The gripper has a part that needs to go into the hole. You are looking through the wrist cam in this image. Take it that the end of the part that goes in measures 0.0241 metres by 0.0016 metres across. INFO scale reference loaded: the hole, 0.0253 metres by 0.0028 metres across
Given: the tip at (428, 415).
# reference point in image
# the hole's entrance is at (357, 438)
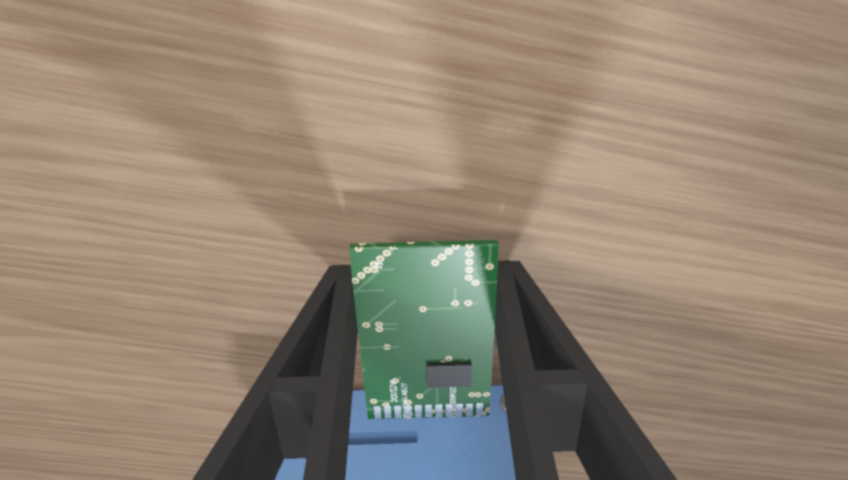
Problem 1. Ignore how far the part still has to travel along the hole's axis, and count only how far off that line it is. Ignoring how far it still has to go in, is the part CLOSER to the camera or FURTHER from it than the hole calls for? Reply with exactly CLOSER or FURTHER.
CLOSER
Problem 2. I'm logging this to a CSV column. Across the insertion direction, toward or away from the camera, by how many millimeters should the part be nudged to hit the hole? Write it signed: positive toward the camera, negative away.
-3.4
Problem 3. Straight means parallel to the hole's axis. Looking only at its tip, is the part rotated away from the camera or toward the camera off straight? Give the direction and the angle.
Toward the camera, 8°
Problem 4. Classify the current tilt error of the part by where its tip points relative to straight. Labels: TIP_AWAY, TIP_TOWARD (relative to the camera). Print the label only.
TIP_TOWARD
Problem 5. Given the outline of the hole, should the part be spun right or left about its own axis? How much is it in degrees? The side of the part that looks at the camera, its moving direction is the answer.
1° left
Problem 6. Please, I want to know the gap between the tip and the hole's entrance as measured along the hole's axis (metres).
0.0091
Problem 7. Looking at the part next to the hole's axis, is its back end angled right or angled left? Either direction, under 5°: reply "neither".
neither
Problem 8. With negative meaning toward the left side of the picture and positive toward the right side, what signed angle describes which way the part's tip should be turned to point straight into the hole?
+4°
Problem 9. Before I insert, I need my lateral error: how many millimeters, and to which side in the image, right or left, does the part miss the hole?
15.1 mm, right
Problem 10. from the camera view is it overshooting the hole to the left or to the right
to the right
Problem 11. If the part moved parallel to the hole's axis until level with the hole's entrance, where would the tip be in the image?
(430, 438)
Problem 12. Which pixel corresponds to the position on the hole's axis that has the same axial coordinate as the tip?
(351, 415)
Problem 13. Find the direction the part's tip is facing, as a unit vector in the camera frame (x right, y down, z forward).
[0.02, 0.82, 0.58]
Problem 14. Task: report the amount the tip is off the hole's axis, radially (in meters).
0.0154
